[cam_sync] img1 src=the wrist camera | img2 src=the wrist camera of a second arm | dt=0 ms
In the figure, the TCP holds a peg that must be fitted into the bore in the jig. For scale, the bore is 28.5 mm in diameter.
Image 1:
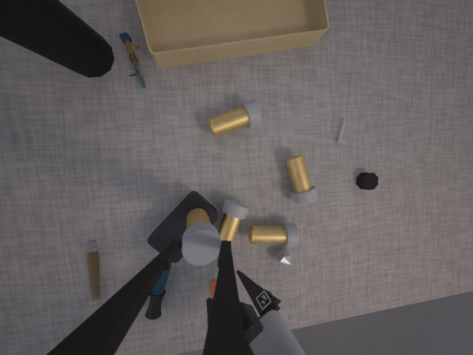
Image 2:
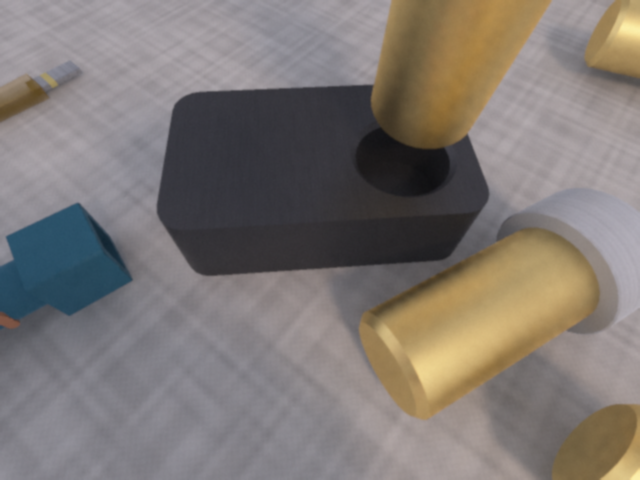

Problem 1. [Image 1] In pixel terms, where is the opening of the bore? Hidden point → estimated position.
[198, 217]
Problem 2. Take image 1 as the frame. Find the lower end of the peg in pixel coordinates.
[197, 217]
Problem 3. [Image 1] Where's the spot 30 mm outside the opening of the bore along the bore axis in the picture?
[197, 224]
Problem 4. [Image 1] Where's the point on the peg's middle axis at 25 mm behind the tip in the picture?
[198, 226]
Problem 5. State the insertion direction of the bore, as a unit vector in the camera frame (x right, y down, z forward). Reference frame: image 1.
[-0.16, -0.07, 0.99]
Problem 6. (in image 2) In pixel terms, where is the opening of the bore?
[403, 154]
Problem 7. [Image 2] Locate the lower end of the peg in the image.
[421, 108]
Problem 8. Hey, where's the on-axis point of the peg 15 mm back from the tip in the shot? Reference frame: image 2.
[438, 65]
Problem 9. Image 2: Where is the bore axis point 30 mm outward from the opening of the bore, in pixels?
[430, 63]
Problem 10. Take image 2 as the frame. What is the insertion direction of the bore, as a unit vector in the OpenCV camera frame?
[-0.01, 0.50, 0.87]
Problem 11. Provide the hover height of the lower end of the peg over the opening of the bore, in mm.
14
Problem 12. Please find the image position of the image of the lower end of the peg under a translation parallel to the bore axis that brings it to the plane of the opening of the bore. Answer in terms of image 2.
[410, 145]
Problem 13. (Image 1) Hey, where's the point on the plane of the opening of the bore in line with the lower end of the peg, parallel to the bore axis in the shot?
[198, 214]
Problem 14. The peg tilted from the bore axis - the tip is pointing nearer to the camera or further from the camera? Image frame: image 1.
Nearer
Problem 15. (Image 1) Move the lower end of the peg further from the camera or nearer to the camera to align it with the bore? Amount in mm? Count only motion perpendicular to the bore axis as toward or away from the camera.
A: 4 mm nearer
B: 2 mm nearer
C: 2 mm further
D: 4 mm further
D
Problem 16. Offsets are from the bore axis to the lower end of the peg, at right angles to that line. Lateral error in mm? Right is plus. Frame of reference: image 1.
-1 mm
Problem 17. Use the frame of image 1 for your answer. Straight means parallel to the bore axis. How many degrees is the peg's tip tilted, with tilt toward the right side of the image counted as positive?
-8°
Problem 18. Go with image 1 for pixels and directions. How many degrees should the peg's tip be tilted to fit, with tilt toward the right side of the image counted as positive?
8°
